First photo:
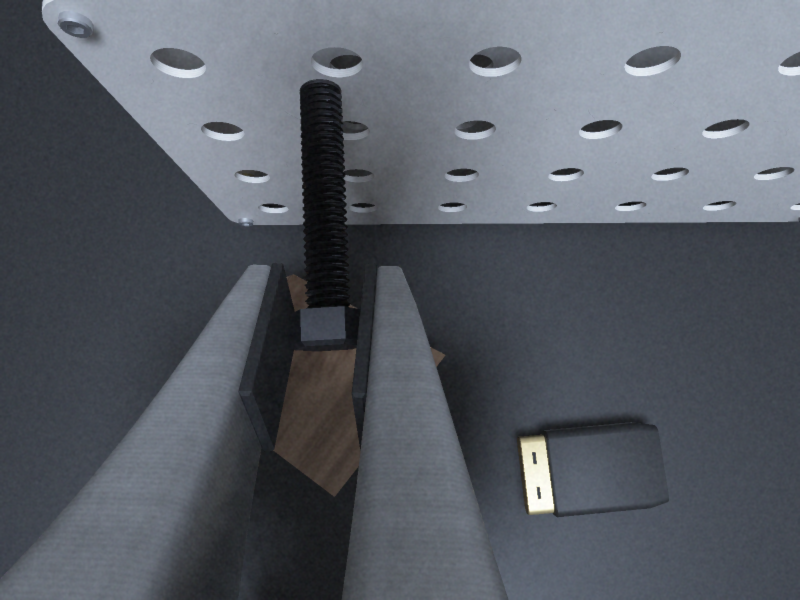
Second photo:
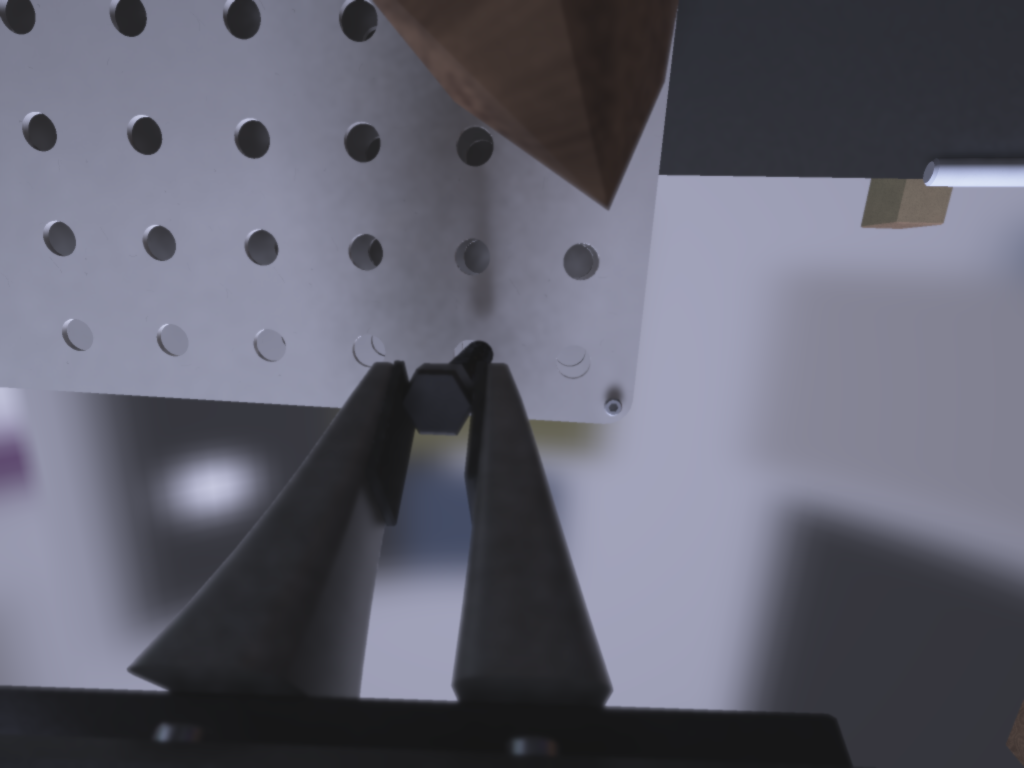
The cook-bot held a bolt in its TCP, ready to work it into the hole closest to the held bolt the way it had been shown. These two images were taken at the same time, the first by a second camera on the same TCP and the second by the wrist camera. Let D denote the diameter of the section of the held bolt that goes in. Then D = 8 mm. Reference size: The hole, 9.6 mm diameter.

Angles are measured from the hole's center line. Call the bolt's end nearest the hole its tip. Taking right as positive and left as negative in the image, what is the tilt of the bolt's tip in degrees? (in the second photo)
3°
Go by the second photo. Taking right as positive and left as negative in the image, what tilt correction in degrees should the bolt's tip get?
-3°
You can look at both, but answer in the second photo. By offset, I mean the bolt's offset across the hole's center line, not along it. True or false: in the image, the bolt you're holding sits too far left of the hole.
False
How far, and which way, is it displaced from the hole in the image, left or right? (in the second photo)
3.3 mm right
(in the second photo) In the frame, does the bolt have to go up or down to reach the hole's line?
It has to go down in the frame.
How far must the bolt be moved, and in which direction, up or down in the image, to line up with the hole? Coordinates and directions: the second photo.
1.5 mm down
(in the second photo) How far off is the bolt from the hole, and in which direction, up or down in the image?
1.5 mm up
